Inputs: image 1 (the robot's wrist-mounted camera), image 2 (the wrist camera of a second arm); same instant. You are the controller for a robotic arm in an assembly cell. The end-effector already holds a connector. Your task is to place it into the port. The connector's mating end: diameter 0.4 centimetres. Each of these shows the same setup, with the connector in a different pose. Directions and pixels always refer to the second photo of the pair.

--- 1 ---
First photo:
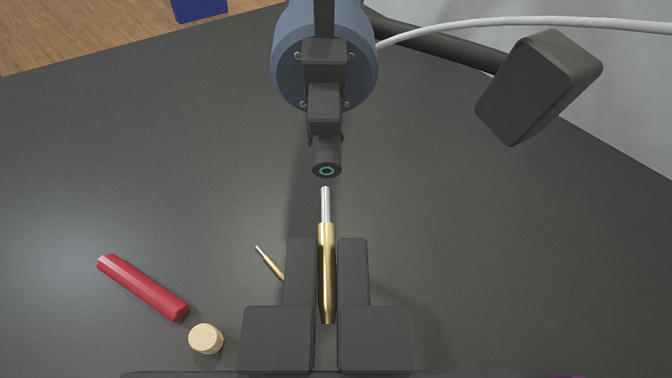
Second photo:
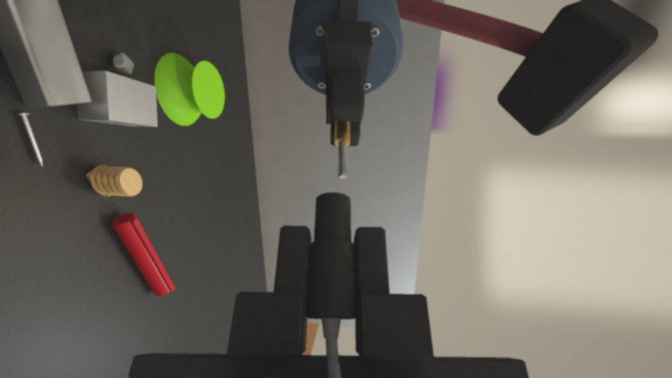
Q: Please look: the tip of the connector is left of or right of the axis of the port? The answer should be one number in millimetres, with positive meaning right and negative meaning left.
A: 3.8
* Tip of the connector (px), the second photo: (342, 177)
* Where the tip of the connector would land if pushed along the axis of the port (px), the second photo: (342, 200)
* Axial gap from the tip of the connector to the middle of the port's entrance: 11.2 mm

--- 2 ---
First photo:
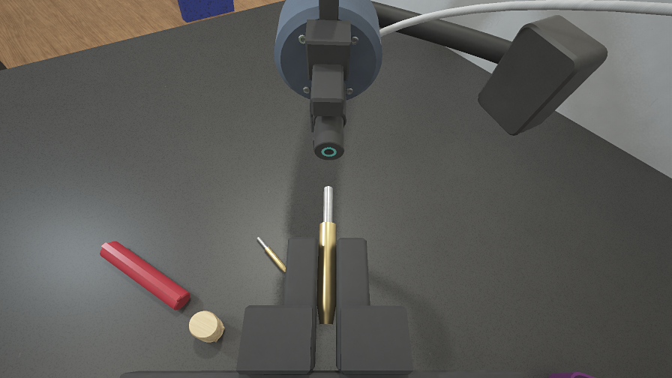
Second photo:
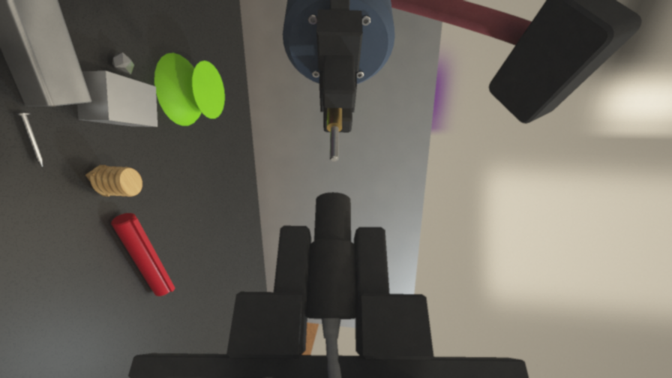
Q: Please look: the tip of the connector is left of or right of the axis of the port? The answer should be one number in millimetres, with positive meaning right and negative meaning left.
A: 0.0
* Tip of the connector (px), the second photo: (334, 159)
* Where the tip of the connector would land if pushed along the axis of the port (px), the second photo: (333, 199)
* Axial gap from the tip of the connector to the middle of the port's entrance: 19.6 mm

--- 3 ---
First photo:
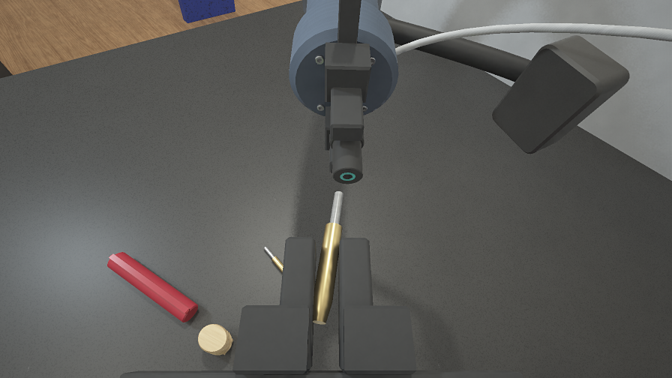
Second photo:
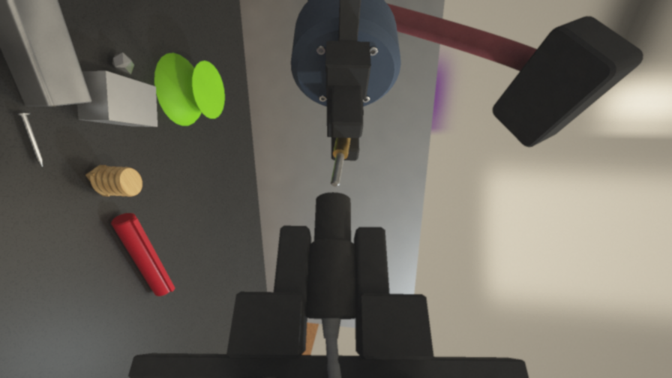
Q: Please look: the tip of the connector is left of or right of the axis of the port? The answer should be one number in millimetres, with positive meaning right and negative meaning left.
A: 0.5
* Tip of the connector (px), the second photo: (334, 184)
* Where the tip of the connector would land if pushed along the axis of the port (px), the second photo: (334, 203)
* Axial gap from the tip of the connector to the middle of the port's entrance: 9.1 mm

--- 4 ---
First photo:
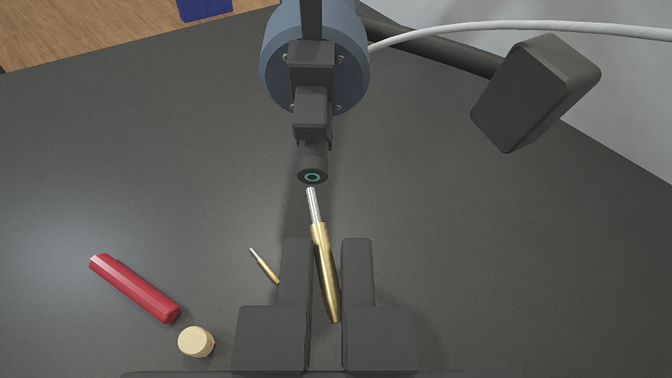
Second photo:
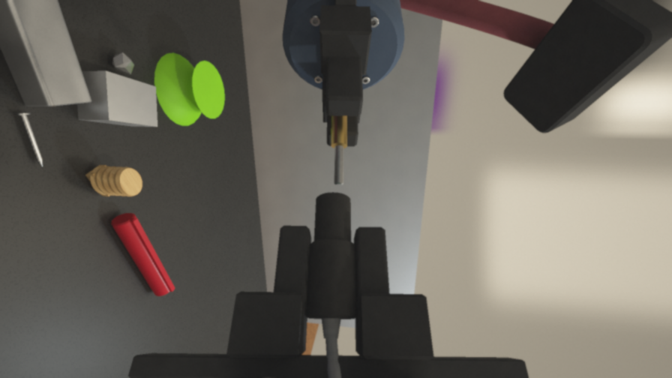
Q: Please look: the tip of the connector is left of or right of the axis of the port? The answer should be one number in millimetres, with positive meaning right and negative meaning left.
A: 2.2
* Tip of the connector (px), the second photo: (338, 185)
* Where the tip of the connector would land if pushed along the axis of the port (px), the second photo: (338, 200)
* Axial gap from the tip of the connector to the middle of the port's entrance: 7.1 mm

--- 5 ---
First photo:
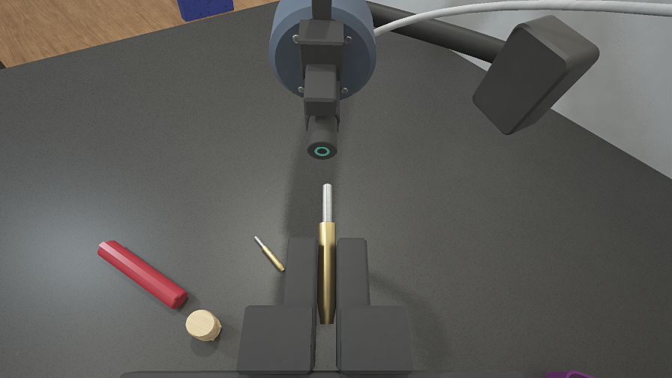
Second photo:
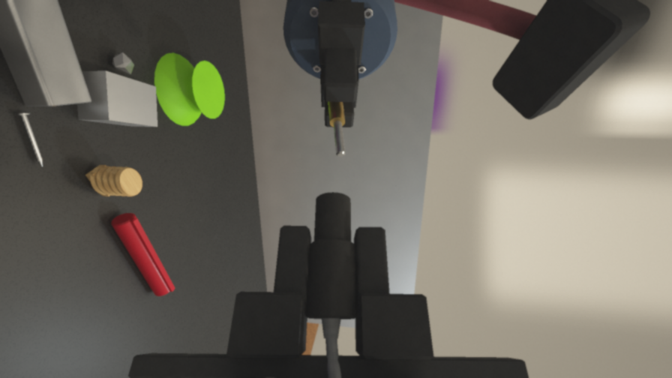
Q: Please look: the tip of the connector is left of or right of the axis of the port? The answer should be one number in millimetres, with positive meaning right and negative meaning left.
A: 3.0
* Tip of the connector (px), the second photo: (340, 155)
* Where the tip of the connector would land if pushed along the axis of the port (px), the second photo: (340, 196)
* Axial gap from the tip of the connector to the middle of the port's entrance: 20.2 mm

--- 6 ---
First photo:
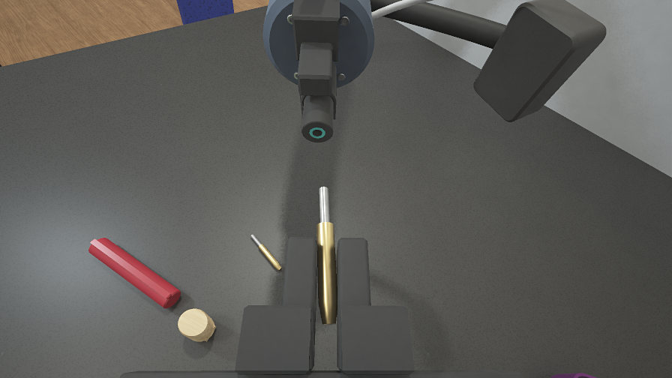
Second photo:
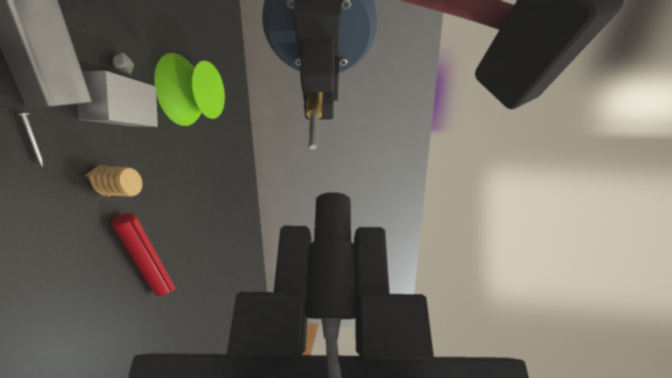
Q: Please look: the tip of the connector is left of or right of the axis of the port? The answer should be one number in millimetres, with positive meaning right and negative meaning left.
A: -9.8
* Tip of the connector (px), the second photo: (312, 147)
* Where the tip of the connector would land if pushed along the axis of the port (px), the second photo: (309, 195)
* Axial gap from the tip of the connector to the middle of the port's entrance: 23.6 mm
